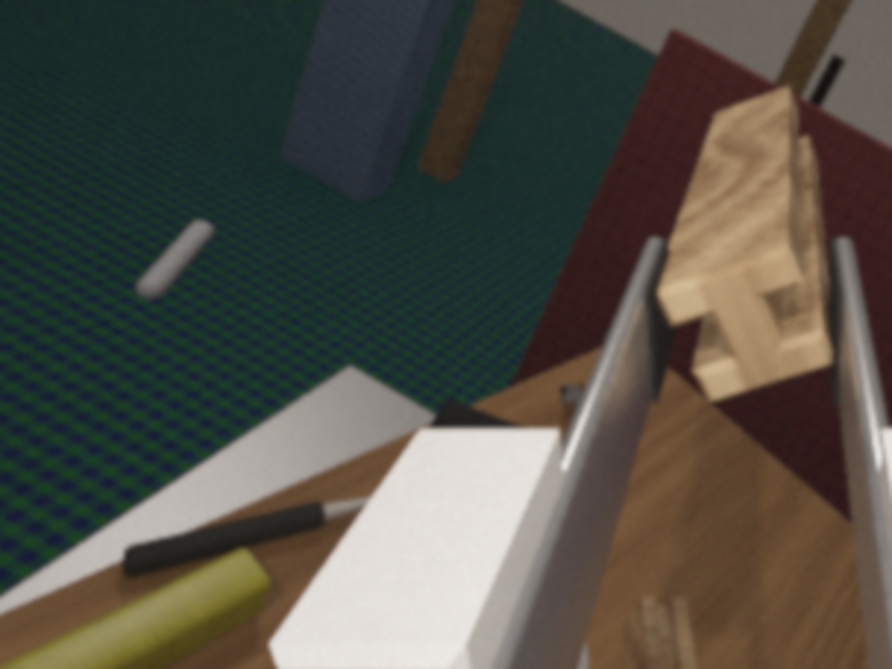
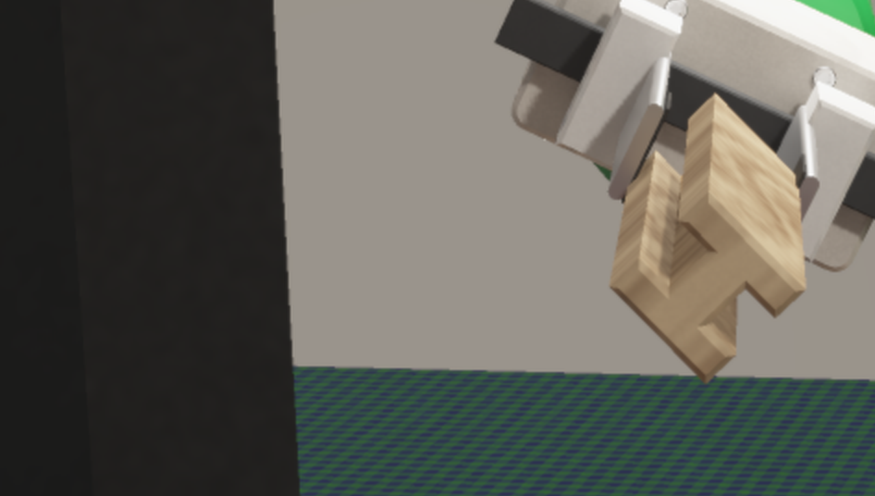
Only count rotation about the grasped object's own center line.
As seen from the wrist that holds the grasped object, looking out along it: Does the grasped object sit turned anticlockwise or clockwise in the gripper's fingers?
anticlockwise
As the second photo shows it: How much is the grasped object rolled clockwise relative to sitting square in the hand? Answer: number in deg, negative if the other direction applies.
21
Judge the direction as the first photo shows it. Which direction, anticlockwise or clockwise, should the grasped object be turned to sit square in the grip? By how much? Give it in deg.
21 degrees clockwise
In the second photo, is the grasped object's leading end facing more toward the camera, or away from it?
toward
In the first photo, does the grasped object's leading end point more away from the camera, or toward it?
away
